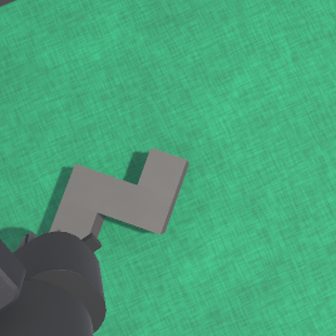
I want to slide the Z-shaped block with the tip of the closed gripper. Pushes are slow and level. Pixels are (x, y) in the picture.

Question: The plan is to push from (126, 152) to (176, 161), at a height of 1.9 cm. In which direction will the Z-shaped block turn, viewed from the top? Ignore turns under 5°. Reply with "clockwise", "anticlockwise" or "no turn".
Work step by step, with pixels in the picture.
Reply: In the picture, it goes mostly right.
The center of mass is at (121, 199).
The push's line passes above the center of mass.
Pushing right, above the center of mass, turns it clockwise.
Answer: clockwise
